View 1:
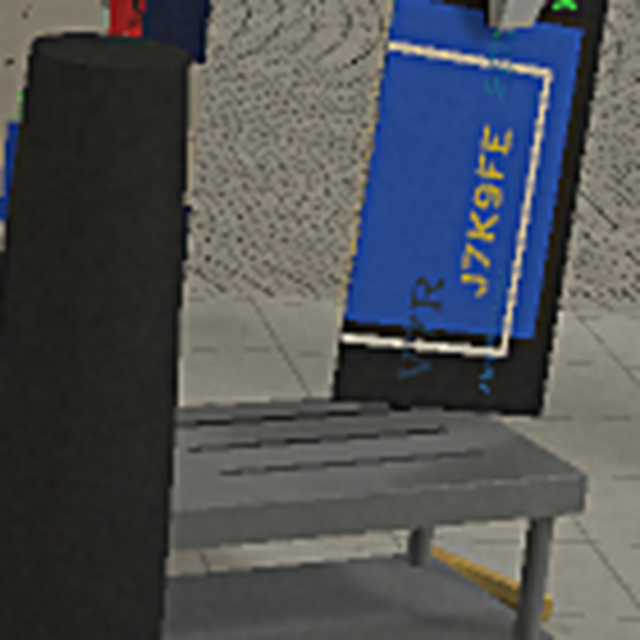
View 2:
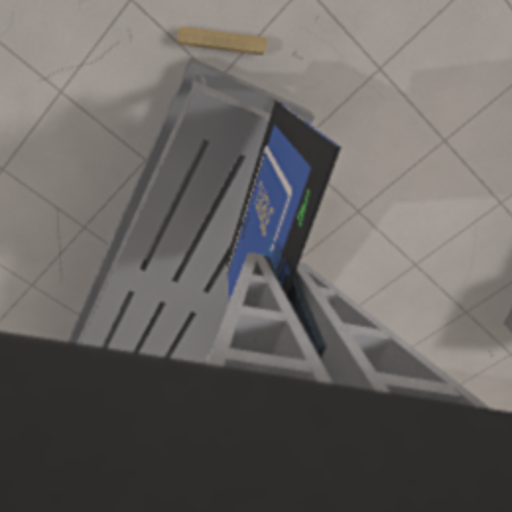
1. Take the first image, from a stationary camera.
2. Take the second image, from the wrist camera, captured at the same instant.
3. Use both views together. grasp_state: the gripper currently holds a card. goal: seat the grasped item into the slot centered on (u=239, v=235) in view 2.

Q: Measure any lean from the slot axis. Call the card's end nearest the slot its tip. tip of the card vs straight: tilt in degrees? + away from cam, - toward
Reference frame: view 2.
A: +13°
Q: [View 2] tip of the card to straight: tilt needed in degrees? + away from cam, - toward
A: -13°
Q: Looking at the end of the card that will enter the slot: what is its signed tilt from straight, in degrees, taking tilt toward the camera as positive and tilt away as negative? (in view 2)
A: -13°
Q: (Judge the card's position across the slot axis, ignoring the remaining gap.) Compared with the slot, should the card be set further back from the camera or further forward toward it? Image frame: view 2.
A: Further back
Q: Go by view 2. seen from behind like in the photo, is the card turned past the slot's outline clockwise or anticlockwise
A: anticlockwise
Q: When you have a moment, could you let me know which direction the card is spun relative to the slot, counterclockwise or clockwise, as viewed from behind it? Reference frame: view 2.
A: Counterclockwise
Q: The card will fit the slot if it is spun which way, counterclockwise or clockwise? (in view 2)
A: clockwise
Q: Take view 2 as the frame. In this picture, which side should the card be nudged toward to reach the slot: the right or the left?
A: It should be nudged toward the left.
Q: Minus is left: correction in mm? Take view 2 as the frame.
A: -8.3 mm
